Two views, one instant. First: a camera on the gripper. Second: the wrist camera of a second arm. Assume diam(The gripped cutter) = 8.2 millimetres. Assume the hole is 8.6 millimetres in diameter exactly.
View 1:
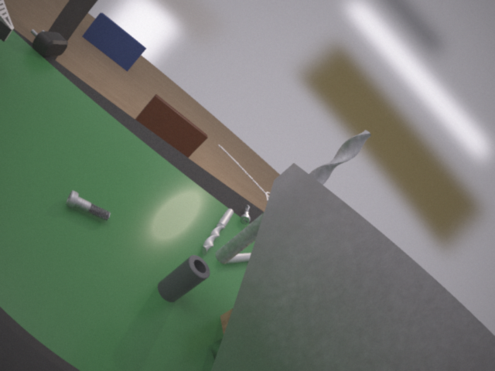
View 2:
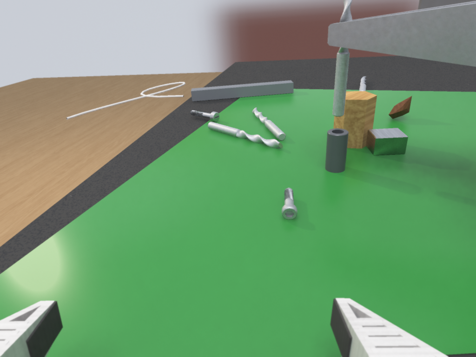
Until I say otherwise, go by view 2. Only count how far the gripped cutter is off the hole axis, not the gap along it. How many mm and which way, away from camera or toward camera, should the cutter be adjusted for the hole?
4.9 mm toward the camera.
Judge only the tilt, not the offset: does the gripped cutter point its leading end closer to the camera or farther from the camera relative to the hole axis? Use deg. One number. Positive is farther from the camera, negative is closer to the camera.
1
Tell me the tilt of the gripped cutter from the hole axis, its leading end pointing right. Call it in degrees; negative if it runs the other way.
0
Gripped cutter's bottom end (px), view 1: (220, 258)
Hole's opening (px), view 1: (200, 266)
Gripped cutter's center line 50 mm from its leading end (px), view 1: (292, 199)
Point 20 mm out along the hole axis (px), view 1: (225, 246)
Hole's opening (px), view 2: (337, 131)
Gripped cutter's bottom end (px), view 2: (338, 115)
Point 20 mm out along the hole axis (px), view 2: (339, 104)
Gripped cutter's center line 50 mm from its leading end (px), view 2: (344, 42)
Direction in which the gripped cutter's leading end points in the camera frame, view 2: [0.06, 0.88, 0.48]
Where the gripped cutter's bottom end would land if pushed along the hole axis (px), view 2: (337, 129)
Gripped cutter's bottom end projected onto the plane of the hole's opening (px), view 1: (206, 268)
